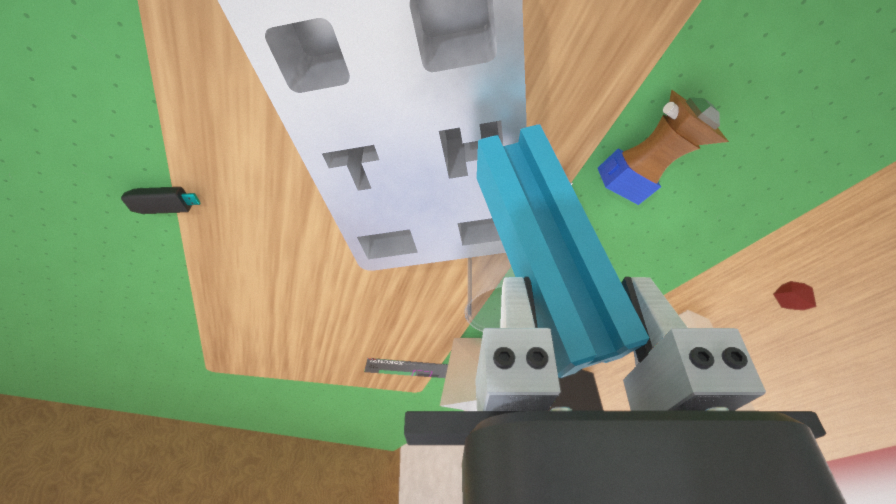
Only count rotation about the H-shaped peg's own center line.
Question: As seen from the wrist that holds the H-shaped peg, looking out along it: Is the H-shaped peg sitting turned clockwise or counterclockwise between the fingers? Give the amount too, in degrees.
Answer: 2° counterclockwise
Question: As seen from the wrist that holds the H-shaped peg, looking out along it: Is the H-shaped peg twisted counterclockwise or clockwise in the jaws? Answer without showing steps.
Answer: Counterclockwise
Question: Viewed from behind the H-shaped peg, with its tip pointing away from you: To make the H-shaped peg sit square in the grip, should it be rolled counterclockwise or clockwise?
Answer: Clockwise
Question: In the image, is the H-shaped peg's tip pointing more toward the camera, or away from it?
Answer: Away
